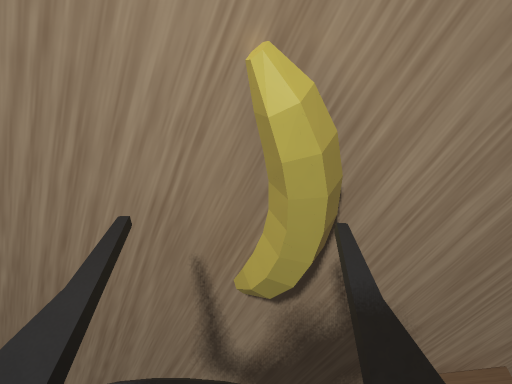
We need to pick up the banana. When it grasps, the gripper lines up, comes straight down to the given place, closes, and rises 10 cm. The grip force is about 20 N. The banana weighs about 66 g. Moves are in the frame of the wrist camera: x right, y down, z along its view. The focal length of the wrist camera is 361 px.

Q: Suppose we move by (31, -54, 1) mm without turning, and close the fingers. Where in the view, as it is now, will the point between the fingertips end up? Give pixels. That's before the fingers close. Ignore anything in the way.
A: (322, 67)

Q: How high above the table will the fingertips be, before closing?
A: 15 mm

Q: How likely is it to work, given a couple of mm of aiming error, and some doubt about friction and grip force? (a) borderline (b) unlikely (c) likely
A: b

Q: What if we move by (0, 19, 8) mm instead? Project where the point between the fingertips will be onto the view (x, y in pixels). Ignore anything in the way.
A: (234, 272)

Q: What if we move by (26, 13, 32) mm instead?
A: (296, 246)

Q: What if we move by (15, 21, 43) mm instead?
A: (272, 260)

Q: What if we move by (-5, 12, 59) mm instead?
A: (230, 237)

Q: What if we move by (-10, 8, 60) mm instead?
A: (220, 228)

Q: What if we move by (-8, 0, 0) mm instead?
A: (207, 223)

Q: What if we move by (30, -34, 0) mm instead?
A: (319, 123)

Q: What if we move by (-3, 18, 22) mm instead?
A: (227, 263)
